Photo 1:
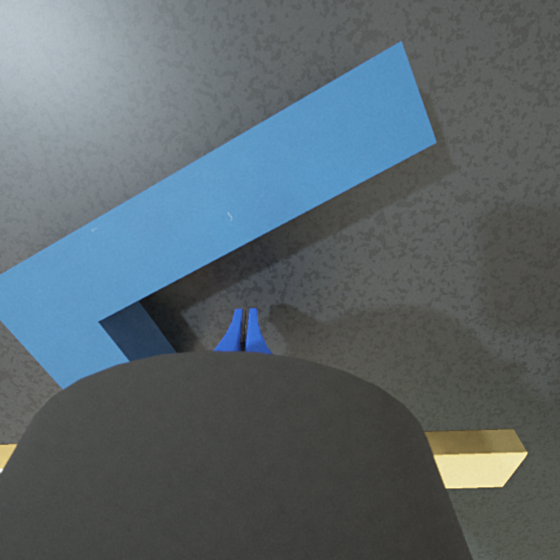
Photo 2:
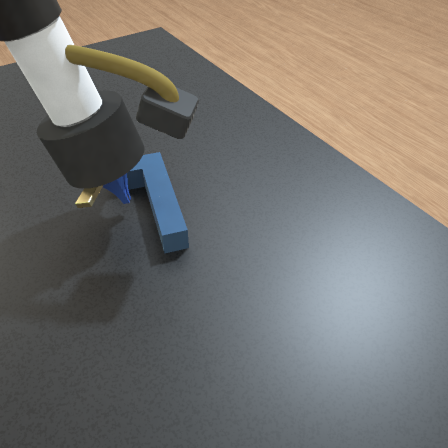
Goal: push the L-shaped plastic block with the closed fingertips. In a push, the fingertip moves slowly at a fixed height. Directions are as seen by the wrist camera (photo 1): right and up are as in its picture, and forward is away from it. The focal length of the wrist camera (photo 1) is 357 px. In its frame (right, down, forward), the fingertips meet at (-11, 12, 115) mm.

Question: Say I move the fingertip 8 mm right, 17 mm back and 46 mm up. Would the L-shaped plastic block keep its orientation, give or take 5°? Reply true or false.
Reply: false
